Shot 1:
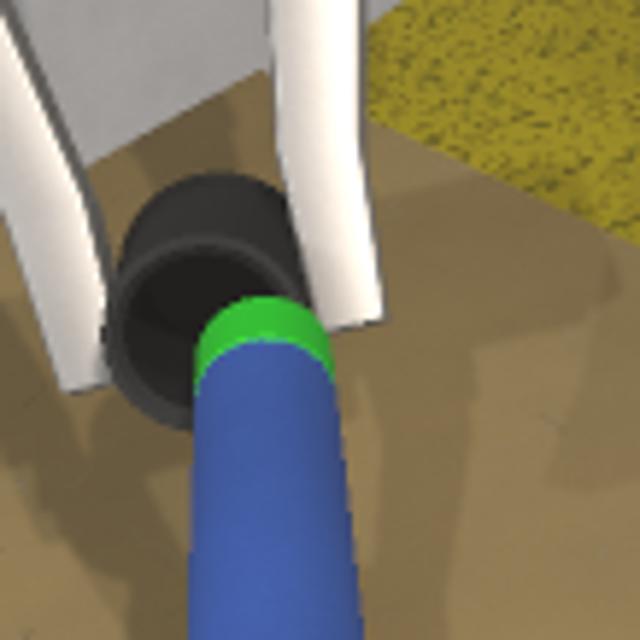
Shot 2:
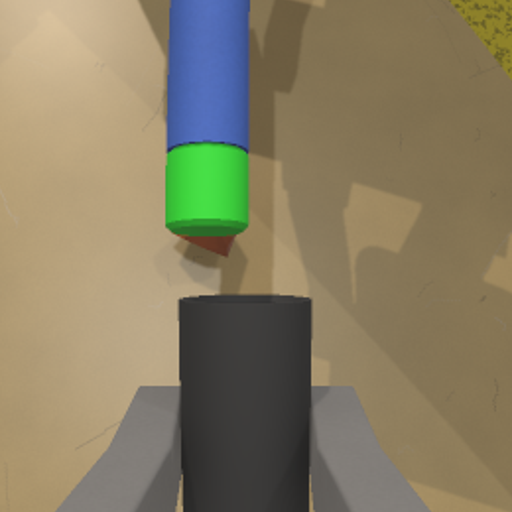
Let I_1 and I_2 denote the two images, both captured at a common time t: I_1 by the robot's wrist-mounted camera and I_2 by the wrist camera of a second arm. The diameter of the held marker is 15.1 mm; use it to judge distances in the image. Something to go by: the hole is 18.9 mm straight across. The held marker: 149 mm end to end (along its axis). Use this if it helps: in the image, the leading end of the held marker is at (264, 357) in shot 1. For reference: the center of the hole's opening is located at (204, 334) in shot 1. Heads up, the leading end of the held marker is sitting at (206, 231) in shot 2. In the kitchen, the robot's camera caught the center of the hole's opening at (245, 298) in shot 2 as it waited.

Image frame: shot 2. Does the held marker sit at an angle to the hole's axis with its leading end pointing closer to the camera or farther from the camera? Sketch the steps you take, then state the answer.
If it were straight, the held marker would be seen about 90° from end-on
It's seen about 99° from end-on
Its tail end leans 99 - 90 = 9° farther from the camera, so its leading end points closer to the camera
Final answer: closer
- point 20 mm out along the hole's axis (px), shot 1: (196, 370)
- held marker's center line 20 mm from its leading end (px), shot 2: (207, 125)
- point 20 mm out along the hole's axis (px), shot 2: (245, 187)
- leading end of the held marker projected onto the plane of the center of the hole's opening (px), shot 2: (207, 298)
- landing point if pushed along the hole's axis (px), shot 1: (266, 336)

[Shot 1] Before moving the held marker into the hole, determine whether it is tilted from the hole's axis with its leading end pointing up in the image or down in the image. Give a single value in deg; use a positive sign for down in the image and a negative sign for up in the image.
-8
